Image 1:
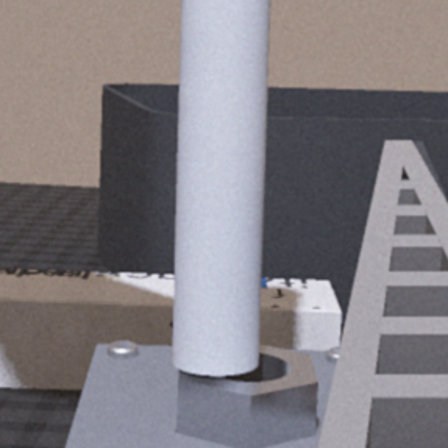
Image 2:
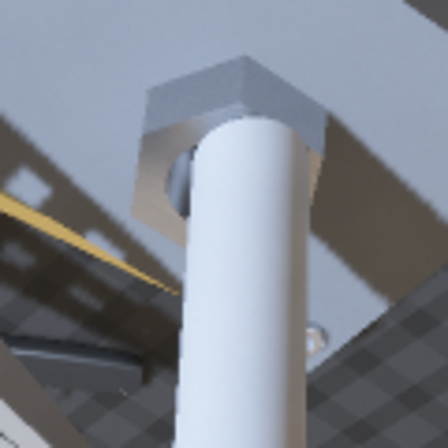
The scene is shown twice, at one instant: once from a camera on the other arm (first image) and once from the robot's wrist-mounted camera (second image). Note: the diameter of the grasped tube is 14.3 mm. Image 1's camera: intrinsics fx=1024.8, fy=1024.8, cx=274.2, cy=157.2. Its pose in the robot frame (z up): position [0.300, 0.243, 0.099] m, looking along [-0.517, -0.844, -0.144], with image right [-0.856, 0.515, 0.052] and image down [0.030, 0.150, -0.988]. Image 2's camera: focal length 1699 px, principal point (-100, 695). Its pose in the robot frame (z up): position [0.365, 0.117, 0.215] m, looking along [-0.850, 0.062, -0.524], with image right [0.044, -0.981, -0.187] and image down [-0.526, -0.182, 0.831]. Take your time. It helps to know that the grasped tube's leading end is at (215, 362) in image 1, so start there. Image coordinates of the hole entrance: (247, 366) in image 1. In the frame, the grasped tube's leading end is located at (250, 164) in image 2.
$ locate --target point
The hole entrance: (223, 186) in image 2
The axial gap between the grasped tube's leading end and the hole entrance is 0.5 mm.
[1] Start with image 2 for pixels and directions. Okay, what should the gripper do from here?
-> Swing the grasped tube's back end 3° left, pivoting on its tip. Shift the grasped tube 3.0 mm left and 4.3 mm away from the camera. Then guide it straight in.
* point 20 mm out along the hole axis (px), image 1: (252, 249)
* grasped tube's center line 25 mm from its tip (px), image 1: (219, 212)
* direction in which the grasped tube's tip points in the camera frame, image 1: [-0.03, 1.00, 0.09]
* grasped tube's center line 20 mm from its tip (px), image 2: (246, 279)
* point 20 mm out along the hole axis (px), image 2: (209, 298)
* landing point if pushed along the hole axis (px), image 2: (251, 161)
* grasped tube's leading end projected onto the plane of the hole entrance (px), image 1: (215, 365)
